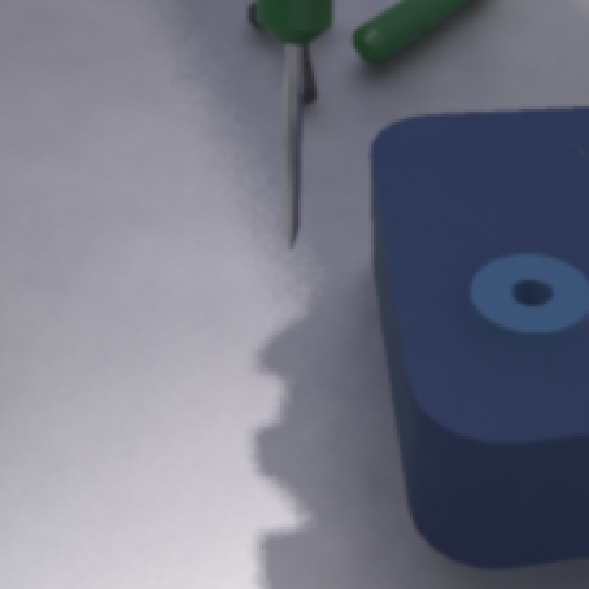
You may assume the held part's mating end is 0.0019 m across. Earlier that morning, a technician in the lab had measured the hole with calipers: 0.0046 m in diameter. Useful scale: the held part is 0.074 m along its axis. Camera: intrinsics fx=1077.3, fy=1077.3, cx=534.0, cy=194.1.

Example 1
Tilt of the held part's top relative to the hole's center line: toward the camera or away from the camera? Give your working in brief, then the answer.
If it were straight, the held part would be seen about 53° from end-on
It's seen about 64° from end-on
Its top leans 64 - 53 = 11° away from the camera, so its tip points toward the camera
Answer: Away
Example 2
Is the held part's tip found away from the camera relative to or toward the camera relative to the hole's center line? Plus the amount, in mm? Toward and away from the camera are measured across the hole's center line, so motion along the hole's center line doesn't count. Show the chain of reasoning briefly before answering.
Tip at (290, 250), hole at (531, 291)
Gap along the axis ≈ 0.2 mm
Pushed straight in, it lands at (290, 251)
Its miss has a component of 41.0 px away from the camera
Scale that way ≈ 5.57 px/mm
Offset = 41.0 / 5.57 = 7.4 mm
Answer: 7.4 mm away
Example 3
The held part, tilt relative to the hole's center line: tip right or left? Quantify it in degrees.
3° left
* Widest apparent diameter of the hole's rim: 42 px
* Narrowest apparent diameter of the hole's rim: 26 px
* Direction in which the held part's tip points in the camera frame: [-0.10, 0.92, 0.38]
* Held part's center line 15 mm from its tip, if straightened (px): (282, 136)
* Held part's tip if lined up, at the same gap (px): (531, 290)
